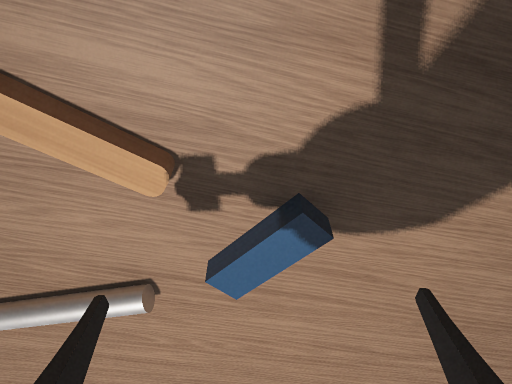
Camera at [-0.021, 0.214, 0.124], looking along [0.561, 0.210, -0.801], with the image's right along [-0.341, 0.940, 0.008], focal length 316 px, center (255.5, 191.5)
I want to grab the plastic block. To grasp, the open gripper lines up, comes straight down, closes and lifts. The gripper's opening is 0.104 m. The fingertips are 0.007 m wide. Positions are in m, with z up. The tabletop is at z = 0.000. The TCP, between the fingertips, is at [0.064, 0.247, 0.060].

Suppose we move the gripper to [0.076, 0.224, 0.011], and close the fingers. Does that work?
No

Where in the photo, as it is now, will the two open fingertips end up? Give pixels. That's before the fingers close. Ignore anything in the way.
[92, 212] and [315, 207]

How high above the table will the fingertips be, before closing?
0.011 m

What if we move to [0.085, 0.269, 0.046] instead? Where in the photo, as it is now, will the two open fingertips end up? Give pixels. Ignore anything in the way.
[168, 308] and [415, 303]

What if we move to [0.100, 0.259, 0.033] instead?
[148, 298] and [367, 293]

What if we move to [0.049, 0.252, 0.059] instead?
[127, 271] and [457, 263]

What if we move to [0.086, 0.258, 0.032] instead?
[150, 278] and [380, 273]

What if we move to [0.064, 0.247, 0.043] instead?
[124, 259] and [397, 253]
